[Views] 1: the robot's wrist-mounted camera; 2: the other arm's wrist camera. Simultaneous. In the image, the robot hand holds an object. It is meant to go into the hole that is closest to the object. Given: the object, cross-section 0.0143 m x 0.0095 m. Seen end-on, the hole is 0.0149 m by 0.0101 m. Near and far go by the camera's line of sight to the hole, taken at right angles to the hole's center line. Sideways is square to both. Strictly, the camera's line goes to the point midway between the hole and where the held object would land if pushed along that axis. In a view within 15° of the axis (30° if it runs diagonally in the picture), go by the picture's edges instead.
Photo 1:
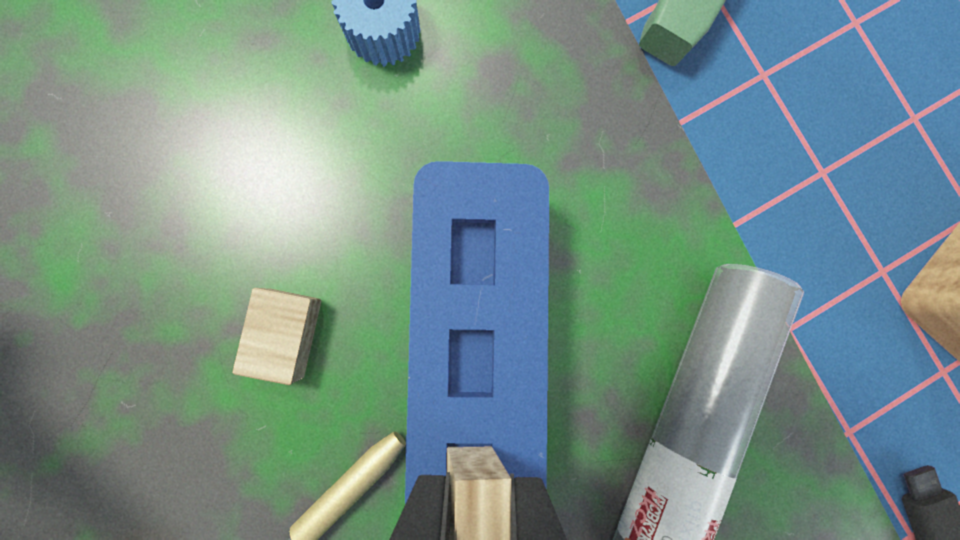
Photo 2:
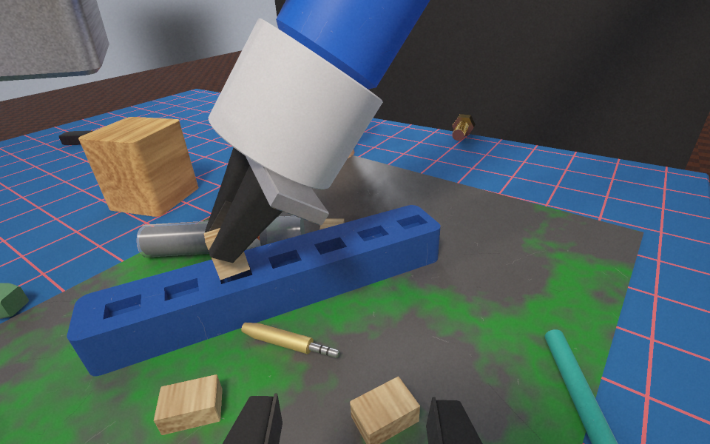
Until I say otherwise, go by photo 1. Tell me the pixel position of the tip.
(469, 481)
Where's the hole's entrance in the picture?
(468, 478)
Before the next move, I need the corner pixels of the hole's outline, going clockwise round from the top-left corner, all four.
(446, 443), (492, 443), (491, 513), (444, 513)
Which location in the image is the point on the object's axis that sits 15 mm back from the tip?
(478, 509)
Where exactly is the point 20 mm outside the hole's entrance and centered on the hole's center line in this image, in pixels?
(470, 525)
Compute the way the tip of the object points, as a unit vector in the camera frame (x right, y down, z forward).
[-0.13, 0.13, 0.98]
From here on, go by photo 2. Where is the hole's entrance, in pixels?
(235, 273)
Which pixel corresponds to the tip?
(234, 270)
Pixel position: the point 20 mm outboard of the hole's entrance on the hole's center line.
(226, 239)
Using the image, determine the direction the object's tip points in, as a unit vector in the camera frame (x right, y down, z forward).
[0.15, 0.87, 0.47]
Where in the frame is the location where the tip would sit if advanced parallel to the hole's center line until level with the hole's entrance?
(235, 273)
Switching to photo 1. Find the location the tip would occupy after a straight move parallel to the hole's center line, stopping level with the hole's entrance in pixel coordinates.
(468, 477)
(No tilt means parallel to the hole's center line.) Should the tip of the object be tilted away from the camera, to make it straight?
No
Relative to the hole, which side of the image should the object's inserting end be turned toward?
Right
